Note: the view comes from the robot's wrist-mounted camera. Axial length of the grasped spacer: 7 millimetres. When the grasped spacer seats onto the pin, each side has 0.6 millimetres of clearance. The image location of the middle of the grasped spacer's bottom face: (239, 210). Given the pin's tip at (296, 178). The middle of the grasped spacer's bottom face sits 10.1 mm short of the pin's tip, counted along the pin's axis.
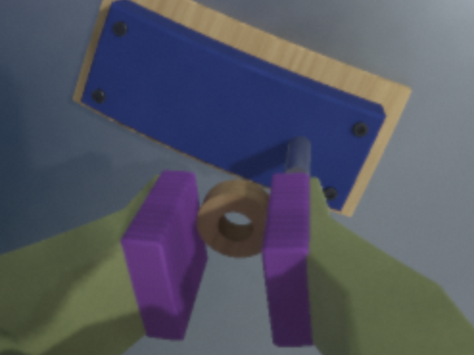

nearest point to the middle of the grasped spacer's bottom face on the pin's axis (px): (294, 199)
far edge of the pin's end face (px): (294, 189)
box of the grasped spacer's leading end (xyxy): [203, 179, 276, 240]

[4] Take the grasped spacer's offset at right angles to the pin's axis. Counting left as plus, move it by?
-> -11.2 mm

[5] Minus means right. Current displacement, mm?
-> 11.2 mm
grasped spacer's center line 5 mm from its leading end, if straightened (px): (236, 222)

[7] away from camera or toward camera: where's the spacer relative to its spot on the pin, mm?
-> away from camera, 6.0 mm

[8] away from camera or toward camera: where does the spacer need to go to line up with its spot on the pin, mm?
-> toward camera, 6.0 mm
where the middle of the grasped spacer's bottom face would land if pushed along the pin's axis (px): (245, 189)
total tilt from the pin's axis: 3°
